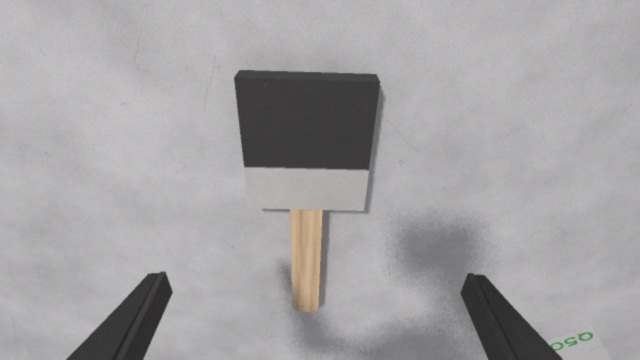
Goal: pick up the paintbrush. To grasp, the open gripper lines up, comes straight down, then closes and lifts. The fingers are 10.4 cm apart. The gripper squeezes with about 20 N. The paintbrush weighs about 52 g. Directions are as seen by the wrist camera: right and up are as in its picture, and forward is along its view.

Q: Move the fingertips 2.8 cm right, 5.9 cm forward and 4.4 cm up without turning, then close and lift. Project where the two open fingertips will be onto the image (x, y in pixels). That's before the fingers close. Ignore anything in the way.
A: [272, 164] and [467, 165]

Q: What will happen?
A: A finger hits the paintbrush on the way in.

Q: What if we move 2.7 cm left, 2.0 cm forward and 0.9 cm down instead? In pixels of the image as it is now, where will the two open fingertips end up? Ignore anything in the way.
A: [125, 289] and [377, 290]

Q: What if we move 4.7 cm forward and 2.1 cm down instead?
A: [212, 294] and [422, 295]

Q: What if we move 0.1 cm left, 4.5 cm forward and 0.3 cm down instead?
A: [209, 259] and [421, 260]
